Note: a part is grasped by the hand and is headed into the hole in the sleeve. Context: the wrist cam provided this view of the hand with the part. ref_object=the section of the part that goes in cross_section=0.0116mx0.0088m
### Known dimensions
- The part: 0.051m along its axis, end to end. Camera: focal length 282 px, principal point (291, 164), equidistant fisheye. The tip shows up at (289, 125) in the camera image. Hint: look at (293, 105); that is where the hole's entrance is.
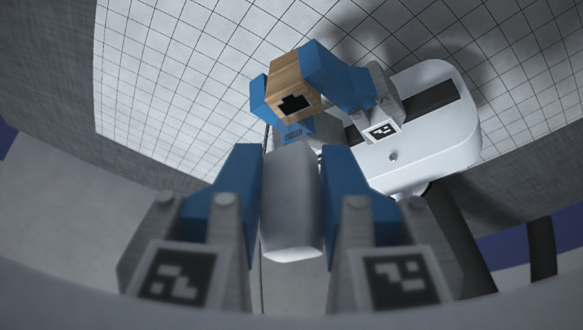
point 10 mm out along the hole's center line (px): (293, 122)
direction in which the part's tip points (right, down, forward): [-0.02, -0.82, 0.57]
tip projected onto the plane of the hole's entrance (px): (289, 109)
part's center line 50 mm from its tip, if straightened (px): (285, 250)

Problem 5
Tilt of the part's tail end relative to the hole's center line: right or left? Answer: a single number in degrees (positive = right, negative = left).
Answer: 2

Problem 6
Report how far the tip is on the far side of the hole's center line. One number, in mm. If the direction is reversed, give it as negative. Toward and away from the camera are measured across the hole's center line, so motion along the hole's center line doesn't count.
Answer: 2

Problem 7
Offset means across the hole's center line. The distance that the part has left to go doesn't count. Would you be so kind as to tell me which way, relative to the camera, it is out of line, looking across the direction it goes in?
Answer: Away from the camera

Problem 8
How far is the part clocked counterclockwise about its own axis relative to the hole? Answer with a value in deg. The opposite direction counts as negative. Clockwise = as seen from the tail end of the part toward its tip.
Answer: -2
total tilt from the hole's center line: 3°
